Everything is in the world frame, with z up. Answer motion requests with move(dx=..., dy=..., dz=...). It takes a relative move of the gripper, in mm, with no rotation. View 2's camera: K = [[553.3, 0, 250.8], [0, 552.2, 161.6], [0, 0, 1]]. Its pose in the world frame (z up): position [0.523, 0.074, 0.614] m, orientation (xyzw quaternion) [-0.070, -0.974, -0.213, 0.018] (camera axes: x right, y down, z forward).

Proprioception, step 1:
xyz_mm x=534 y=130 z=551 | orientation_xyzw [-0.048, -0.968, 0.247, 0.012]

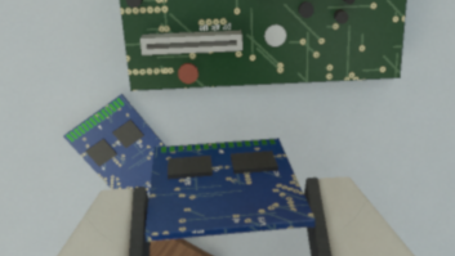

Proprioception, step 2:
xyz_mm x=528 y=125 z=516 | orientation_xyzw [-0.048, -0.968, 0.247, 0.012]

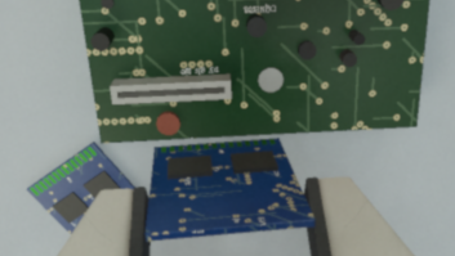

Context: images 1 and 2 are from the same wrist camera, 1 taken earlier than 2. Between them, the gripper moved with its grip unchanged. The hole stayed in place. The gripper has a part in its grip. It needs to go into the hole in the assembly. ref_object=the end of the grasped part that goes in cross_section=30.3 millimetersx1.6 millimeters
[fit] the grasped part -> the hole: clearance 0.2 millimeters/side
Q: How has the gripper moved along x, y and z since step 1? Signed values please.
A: x=-6 y=-5 z=-35

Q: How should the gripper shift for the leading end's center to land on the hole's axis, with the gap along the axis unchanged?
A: move(dx=12, dy=-6, dz=0)

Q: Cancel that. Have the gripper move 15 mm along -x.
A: move(dx=-15, dy=0, dz=0)
